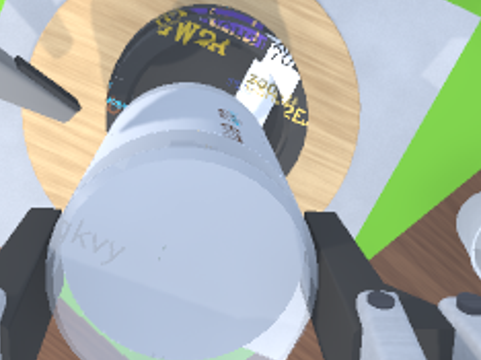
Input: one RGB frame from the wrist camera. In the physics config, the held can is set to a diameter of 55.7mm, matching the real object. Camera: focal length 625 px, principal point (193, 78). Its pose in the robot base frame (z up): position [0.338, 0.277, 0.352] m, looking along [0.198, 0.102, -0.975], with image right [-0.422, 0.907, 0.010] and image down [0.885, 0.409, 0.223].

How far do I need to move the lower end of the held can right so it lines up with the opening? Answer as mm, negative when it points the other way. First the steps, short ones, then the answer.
Leading end at (186, 164), opening at (206, 120)
Gap along the axis ≈ 27.6 mm
Pushed straight in, it lands at (186, 137)
Its miss has a component of 21.2 px left
Scale that way ≈ 2.67 px/mm
Offset = 21.2 / 2.67 = 7.9 mm
Answer: +7.9
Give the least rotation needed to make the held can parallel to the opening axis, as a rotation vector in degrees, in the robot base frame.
[-2, 3, 0]
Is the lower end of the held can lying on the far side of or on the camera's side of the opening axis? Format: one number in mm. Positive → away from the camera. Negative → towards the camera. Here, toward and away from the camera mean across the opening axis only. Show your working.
Leading end at (186, 164), opening at (206, 120)
Gap along the axis ≈ 27.6 mm
Pushed straight in, it lands at (186, 137)
Its miss has a component of 16.4 px away from the camera
Scale that way ≈ 2.56 px/mm
Offset = 16.4 / 2.56 = 6.4 mm
Answer: +6.4
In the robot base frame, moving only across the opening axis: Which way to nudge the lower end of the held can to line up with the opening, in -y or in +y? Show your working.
Move right ≈ 7.9 mm, along [-0.46, 0.89, 0.00]
Move away from the camera ≈ -6.4 mm, along [0.89, 0.46, 0.00]
y: 7.9 × 0.89 + -6.4 × 0.46 = 4.1 mm
Answer: +y
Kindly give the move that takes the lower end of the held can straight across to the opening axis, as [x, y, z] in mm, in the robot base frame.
[-9.4, 4.0, 0.0]
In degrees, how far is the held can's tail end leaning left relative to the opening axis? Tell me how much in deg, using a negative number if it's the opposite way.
0
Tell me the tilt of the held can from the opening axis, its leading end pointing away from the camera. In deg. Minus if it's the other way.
+4
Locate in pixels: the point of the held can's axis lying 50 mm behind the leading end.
(184, 221)
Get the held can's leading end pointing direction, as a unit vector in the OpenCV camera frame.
[0.00, -0.15, 0.99]
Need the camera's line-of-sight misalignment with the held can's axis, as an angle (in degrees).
17 deg
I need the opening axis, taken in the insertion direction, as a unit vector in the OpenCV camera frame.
[-0.01, -0.22, 0.97]
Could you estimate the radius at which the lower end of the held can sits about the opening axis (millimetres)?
10.2 mm
